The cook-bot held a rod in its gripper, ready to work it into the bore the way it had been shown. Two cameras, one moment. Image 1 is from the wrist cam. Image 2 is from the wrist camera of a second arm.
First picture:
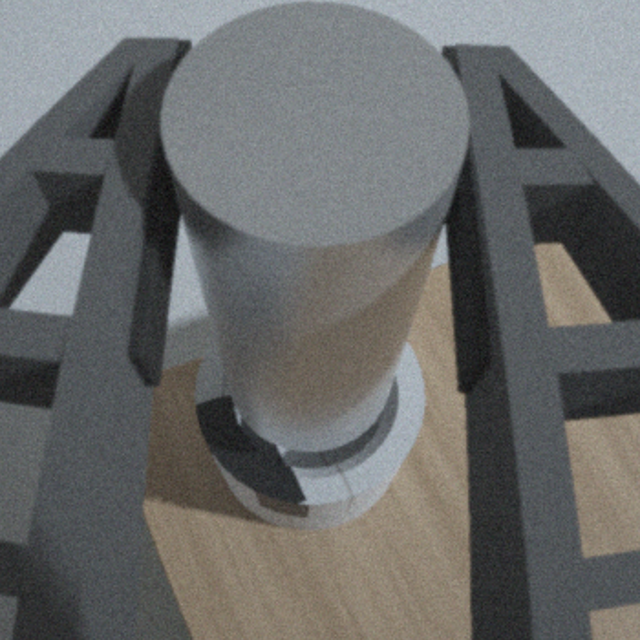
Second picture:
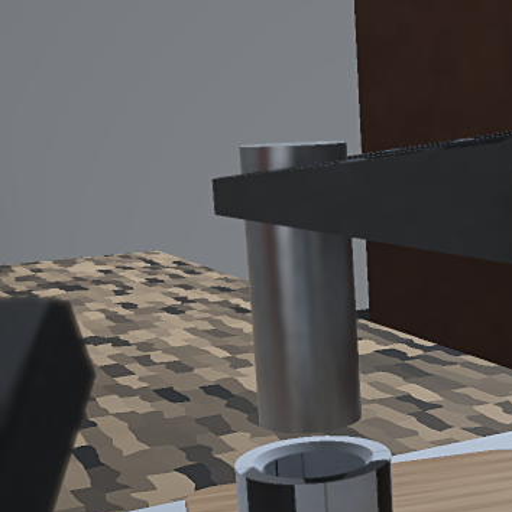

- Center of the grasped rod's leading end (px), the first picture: (309, 374)
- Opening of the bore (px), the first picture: (310, 393)
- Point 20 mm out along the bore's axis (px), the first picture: (311, 331)
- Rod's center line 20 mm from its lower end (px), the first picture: (311, 299)
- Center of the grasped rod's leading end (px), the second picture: (310, 418)
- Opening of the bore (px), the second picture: (313, 458)
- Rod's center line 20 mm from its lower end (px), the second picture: (303, 300)
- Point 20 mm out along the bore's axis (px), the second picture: (306, 342)
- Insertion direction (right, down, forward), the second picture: [0.03, 0.98, 0.18]
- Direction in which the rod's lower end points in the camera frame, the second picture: [0.04, 0.98, 0.18]
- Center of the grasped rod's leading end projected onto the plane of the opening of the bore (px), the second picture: (313, 458)
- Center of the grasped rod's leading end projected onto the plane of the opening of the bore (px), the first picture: (309, 393)
